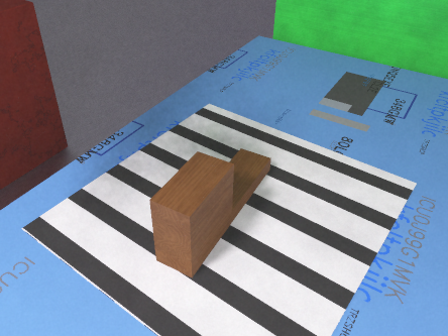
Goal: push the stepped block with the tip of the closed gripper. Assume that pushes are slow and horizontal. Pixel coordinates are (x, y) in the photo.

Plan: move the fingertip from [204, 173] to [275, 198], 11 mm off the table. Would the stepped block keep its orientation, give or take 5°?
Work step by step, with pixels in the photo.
In the photo, it goes mostly right.
The center of mass is at [205, 204]. Projected to the push's height, it's at [205, 219].
The push's line passes above the center of mass.
Pushing right, above the center of mass, turns it clockwise.
Answer: No
